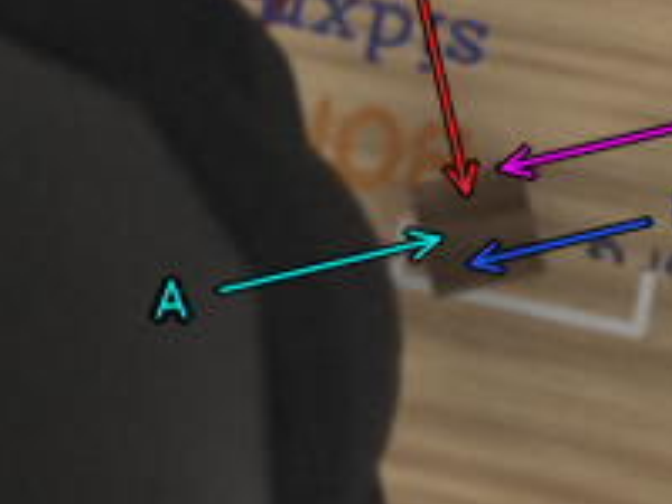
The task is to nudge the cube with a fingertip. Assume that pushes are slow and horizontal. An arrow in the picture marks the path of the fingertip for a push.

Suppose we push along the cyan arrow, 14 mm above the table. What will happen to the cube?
It slides along with almost no turn.
